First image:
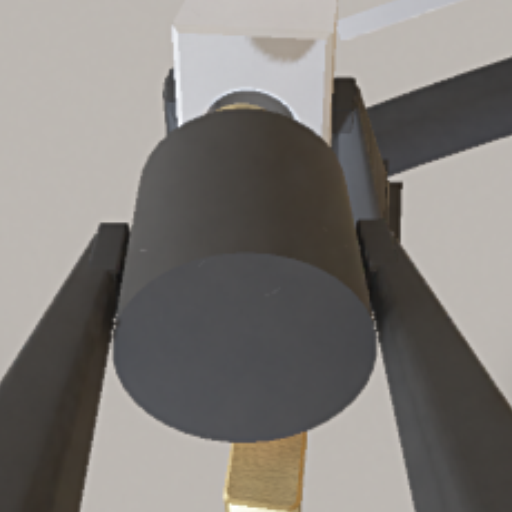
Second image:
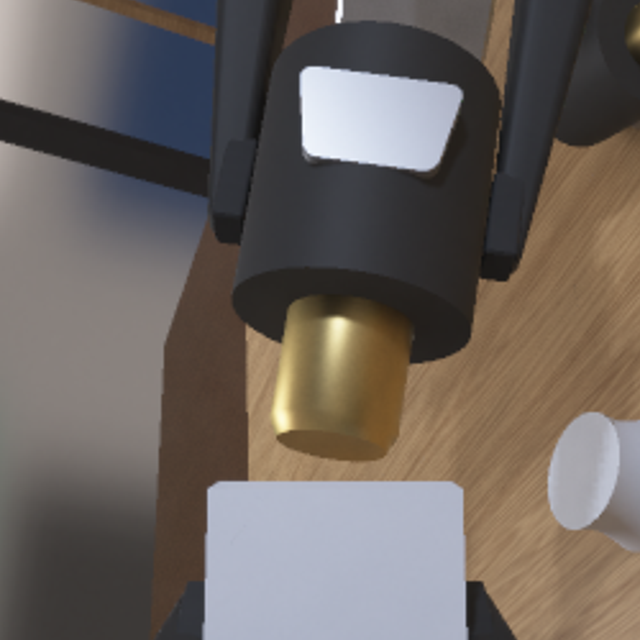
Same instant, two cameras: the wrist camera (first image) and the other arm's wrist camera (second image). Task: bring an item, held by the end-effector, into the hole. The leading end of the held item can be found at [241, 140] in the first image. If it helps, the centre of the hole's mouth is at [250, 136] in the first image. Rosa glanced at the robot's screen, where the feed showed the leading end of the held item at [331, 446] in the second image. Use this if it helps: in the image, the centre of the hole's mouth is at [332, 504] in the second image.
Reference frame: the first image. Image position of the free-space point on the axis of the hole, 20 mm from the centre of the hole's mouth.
[238, 178]
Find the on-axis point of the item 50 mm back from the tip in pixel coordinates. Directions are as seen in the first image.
[243, 281]
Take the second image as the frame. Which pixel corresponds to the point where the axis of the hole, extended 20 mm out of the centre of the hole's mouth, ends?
[333, 393]
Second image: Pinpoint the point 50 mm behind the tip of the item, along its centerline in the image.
[371, 190]
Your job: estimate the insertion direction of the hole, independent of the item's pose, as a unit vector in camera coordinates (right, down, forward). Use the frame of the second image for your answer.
[0.00, 0.98, -0.21]
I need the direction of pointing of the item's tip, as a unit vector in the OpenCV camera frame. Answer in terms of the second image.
[-0.15, 0.97, -0.18]
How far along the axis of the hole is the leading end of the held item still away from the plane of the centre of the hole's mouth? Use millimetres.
12 mm
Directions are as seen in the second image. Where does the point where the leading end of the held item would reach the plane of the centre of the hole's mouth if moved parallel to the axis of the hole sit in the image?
[331, 511]
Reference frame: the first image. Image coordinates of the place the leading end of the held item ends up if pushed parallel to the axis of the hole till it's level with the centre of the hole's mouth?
[248, 116]
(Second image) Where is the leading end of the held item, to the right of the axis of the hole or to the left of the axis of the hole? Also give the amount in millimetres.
0 mm
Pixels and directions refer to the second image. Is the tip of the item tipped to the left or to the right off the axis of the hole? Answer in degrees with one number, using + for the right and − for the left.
-9
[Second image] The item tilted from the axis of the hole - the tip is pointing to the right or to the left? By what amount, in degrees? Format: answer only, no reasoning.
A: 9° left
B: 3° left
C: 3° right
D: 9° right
A
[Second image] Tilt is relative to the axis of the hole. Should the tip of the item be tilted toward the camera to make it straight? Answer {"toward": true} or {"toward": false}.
{"toward": true}
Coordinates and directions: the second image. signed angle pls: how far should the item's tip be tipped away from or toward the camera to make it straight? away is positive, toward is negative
-2°
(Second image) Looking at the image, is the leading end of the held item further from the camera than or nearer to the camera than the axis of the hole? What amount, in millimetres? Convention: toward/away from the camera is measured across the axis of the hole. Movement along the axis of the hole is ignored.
further, 6 mm
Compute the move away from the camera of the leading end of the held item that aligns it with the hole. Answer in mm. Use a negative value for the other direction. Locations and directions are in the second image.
-6
